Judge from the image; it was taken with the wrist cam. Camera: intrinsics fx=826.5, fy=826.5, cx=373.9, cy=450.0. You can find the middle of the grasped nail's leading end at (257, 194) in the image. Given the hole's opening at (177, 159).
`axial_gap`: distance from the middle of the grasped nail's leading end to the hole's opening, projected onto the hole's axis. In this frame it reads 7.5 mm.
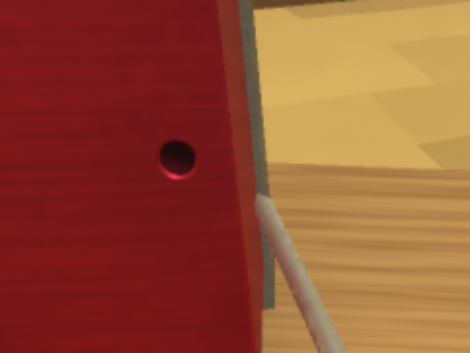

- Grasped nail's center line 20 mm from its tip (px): (282, 246)
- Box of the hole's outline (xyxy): [159, 142, 195, 176]
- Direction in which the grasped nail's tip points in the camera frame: [-0.29, -0.62, 0.73]
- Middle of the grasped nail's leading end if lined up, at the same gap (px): (173, 178)
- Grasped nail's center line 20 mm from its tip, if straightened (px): (255, 252)
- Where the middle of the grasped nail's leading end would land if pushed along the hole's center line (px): (258, 175)
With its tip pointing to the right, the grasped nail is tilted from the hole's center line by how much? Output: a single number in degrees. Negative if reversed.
-11.3
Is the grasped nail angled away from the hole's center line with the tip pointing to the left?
Yes
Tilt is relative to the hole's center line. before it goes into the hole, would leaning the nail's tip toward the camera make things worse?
no
